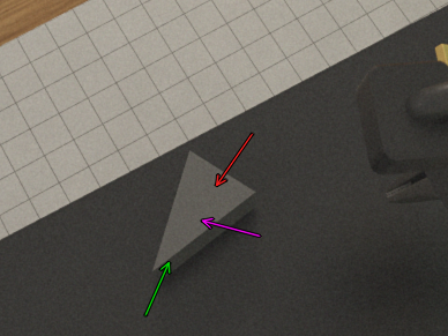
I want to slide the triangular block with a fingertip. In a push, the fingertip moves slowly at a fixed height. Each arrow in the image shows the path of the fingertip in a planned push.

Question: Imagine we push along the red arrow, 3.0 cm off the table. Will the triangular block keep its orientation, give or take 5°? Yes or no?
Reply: Yes
